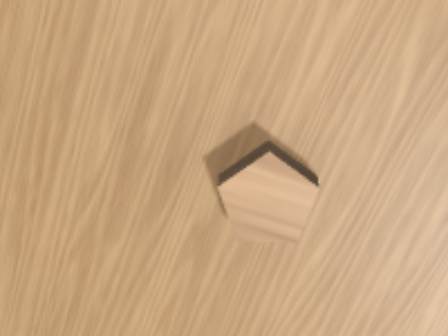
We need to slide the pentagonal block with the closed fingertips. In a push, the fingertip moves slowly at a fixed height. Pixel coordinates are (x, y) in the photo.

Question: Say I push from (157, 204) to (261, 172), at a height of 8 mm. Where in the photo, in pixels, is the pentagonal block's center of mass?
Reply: (268, 196)

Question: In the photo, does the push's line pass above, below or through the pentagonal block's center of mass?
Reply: Above it

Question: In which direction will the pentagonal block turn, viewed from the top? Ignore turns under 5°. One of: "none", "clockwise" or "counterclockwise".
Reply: clockwise
